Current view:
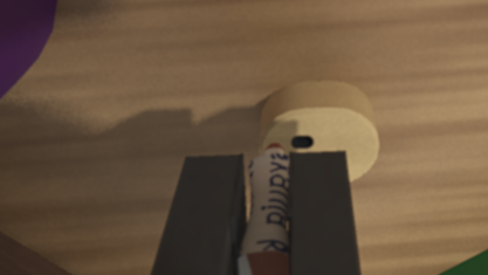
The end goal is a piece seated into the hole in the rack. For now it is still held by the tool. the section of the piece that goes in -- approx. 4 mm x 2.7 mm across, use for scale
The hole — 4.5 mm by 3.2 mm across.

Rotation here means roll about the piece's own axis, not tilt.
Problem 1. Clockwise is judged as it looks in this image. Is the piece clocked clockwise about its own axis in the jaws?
no
